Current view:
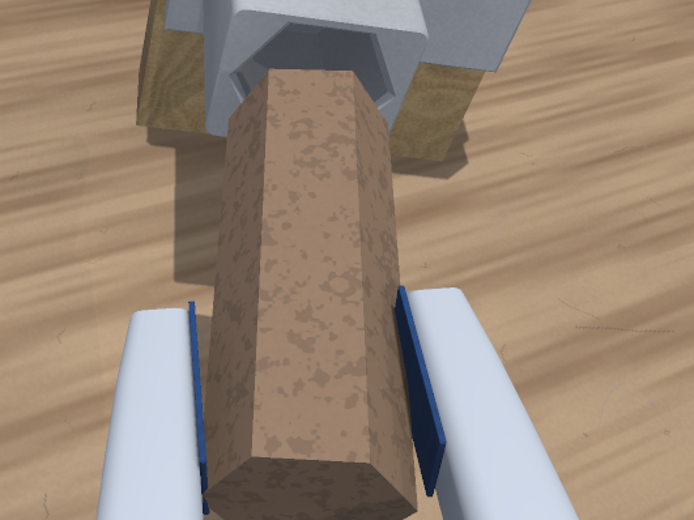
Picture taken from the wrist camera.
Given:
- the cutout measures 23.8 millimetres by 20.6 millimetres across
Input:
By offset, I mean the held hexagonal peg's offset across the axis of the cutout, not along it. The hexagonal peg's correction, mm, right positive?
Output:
1.4 mm

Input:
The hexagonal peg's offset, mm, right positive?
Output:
-1.4 mm

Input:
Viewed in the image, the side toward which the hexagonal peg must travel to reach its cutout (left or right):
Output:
Right

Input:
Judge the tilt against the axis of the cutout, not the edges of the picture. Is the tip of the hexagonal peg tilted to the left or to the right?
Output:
The tip is tilted to the right.

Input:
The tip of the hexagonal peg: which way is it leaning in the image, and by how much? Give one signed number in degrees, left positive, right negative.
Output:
-5°

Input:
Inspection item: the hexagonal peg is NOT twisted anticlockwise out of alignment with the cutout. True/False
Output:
False
